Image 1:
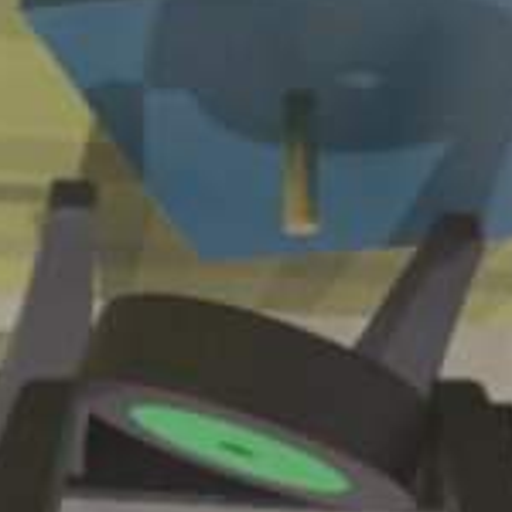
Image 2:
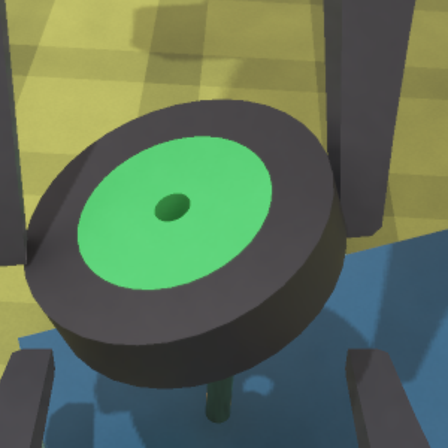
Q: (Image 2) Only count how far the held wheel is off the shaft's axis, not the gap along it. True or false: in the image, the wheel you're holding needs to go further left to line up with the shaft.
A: False

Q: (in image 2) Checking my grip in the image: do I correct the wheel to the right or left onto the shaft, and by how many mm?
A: Right, 4.6 mm

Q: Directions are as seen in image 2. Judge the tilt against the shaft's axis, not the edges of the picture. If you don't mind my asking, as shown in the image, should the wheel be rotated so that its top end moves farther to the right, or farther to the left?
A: Its top end should move 18° farther to the right.

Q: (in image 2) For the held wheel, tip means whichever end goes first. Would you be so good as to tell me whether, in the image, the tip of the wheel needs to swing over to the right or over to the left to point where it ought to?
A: It needs to swing 18° over to the left.

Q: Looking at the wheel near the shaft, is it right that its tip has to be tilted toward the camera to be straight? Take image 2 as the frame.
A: Yes

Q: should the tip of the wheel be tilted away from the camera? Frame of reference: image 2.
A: no

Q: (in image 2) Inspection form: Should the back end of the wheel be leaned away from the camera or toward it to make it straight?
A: The back end should be leaned 4° away from the camera.
